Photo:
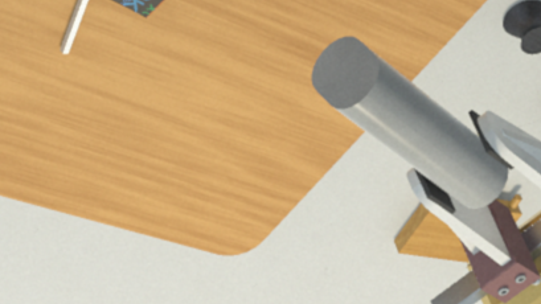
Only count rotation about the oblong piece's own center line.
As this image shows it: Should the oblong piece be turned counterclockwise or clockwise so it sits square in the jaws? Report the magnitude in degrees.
18 degrees clockwise
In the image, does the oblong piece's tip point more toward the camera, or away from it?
toward
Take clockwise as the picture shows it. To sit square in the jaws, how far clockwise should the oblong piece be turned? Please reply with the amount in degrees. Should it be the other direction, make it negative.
18
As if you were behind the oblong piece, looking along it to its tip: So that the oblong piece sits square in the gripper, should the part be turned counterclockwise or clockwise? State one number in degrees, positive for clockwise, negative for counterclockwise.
-18
